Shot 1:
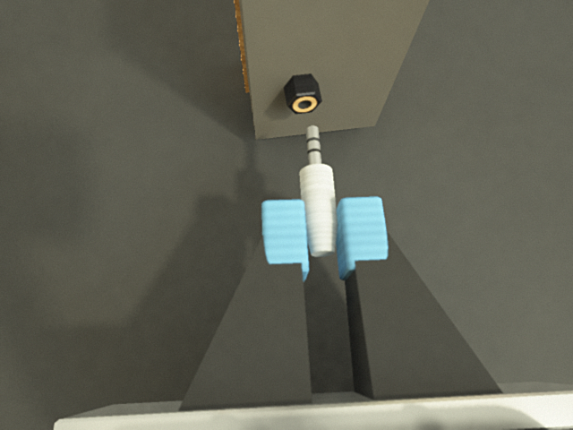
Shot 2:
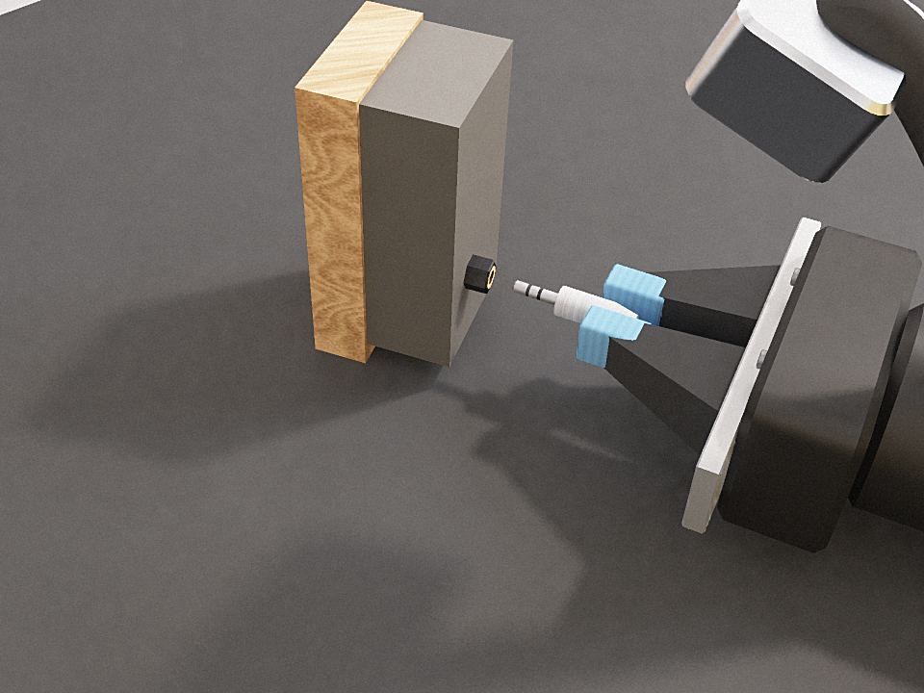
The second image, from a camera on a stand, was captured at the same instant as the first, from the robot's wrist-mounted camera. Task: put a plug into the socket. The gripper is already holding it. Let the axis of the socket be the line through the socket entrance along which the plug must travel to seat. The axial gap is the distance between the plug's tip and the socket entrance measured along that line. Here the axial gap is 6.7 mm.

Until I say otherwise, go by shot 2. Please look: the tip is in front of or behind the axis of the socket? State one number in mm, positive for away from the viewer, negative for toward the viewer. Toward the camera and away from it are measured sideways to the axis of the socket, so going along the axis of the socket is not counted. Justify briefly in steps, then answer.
Shot 2: tip at x=514, y=285, socket at x=491, y=277
Shot 1: tip at x=311, y=128, socket at x=304, y=104
Let g be the gap along the axis, d the offset away from shot 2's camera, and s the offset downward in shot 2
s ≈ 0.6 mm
In shot 2 it looks 7.0 mm out along the axis: 0.98 g + 0.2 d = 7.0
In shot 1 it looks 0.7 mm across the axis (right is positive): 0.58 d - 0.81 s = 0.7
Solving: g = 6.7 mm, d = 2.0 mm
=> 2.0
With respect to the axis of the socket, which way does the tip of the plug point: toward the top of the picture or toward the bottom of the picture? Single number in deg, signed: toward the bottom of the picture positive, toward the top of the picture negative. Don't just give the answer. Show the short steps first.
Tip at x=514, y=285
20 mm back along its center line: x=579, y=306
If it were straight, that would be at x=581, y=303
The difference has a component of 3.8 px toward the bottom of the picture
At about 3.55 px/mm, that's 3.8 / 3.55 = 1.1 mm
Its tail end leans asin(1.1 / 20) = 3° that way, so its tip points toward the top of the picture
=> -3
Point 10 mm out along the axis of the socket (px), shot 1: x=310, y=134
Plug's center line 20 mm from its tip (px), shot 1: x=317, y=192
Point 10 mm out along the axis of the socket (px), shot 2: x=524, y=286
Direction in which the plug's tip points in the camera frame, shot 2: [-0.90, -0.31, 0.29]
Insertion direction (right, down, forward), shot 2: [-0.94, -0.26, 0.21]
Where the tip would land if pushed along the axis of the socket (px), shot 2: x=492, y=279
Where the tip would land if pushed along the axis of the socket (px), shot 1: x=308, y=108
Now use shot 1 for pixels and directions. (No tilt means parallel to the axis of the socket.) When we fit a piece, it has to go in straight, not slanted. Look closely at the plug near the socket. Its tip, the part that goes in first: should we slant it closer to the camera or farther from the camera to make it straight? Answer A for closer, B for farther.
A
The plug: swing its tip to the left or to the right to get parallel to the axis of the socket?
Left
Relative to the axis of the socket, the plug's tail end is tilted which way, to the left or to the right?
Left
